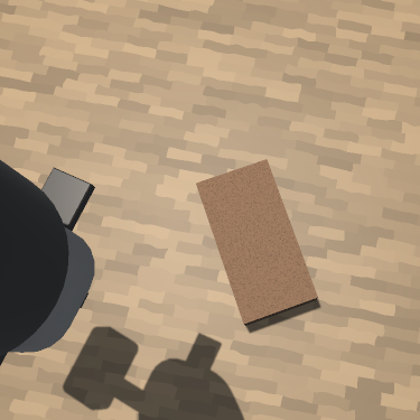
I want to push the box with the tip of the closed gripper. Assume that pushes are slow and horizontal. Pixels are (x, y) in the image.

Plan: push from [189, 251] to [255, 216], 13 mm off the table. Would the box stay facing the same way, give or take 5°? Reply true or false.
false
